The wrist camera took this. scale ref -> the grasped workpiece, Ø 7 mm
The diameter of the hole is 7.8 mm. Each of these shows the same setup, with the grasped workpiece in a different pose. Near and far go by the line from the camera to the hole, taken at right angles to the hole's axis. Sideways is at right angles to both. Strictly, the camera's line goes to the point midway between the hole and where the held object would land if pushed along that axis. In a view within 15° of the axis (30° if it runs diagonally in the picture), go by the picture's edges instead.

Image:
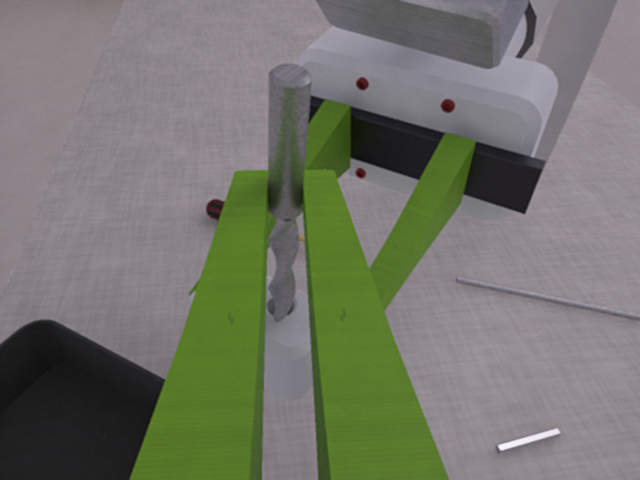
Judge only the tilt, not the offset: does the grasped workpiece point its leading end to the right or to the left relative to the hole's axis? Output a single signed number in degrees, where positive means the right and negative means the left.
-2
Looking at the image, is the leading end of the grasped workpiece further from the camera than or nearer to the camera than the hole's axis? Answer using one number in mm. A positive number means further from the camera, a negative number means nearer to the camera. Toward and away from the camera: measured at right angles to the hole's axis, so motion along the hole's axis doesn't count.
-4.2
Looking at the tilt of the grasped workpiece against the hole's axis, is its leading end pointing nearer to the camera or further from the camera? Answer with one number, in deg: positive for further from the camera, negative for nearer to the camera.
7
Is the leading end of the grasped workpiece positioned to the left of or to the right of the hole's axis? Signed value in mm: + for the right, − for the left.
0.0
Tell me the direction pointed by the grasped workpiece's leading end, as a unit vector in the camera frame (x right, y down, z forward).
[-0.08, 0.67, 0.74]

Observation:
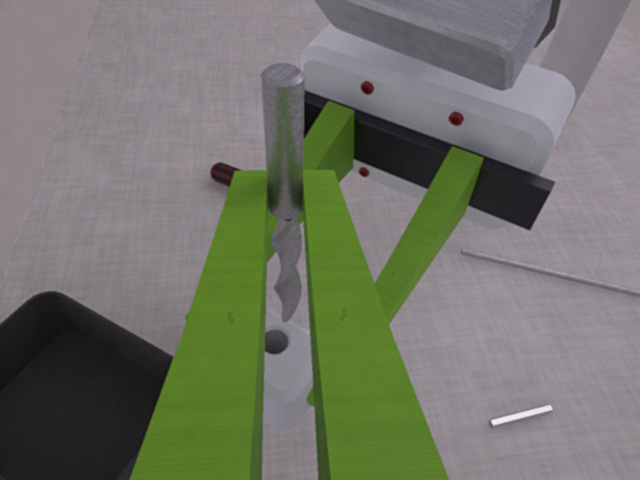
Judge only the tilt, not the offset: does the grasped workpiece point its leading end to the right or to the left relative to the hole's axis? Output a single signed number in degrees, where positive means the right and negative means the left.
0
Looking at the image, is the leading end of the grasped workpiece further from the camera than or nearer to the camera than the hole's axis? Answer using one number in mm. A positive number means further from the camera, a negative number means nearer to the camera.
2.9
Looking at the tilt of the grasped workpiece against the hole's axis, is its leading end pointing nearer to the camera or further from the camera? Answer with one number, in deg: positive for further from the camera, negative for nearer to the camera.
0
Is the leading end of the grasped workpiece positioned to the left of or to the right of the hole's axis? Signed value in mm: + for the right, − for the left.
3.9
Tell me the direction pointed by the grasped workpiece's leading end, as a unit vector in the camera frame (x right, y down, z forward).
[-0.04, 0.67, 0.74]

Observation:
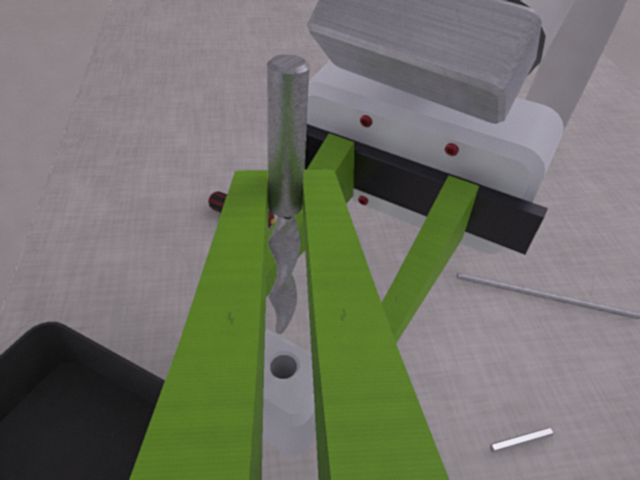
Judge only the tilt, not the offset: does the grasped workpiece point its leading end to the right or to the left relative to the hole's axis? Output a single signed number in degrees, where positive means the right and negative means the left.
-2
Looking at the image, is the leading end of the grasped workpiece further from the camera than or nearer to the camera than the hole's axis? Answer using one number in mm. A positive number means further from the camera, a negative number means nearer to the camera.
1.4
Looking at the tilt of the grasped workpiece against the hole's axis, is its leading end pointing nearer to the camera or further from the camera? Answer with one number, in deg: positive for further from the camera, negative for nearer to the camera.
-3
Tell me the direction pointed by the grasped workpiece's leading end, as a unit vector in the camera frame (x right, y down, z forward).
[-0.07, 0.74, 0.67]

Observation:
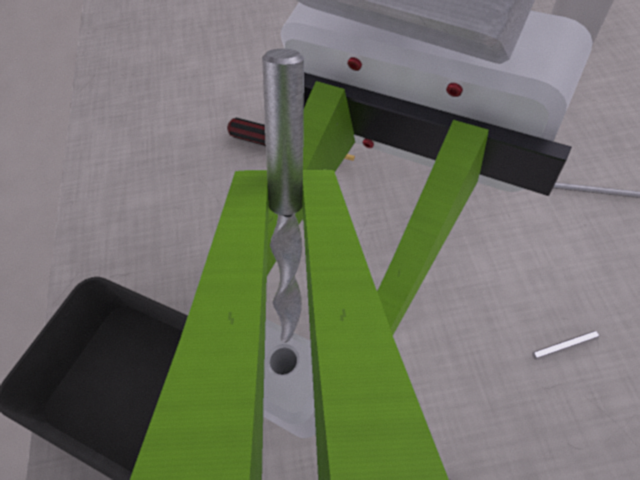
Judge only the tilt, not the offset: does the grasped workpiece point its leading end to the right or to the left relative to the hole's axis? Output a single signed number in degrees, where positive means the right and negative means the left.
-16
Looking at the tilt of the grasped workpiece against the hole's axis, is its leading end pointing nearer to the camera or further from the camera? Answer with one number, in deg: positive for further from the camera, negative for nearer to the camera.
-15
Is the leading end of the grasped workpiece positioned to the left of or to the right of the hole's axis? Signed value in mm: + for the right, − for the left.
4.3
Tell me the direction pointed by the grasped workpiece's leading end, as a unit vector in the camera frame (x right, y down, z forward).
[-0.03, 0.80, 0.61]

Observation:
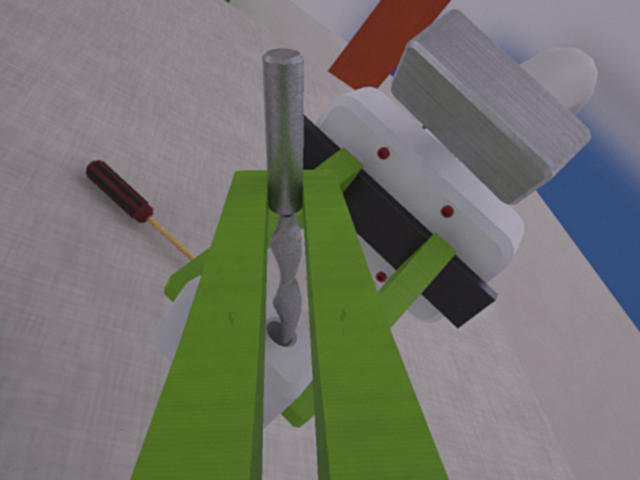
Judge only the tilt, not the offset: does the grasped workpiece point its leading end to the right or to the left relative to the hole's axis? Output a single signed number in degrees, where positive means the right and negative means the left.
28
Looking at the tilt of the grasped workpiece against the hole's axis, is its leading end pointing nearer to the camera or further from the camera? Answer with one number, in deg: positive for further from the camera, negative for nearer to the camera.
18
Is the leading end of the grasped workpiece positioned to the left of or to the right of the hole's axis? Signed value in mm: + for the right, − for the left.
1.3
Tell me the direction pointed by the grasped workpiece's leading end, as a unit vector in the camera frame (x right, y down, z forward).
[-0.03, 0.80, 0.61]
